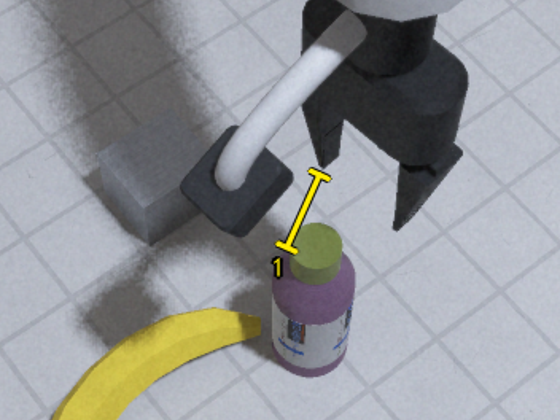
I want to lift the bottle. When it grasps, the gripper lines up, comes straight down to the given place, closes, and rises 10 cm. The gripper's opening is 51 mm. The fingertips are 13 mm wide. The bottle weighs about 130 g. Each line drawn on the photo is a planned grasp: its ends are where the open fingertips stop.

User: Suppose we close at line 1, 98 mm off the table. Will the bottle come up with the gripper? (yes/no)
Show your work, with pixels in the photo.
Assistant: Open fingertips: [286, 247] and [319, 174]
Way in: a finger hits the bottle at [296, 229].
Answer: no
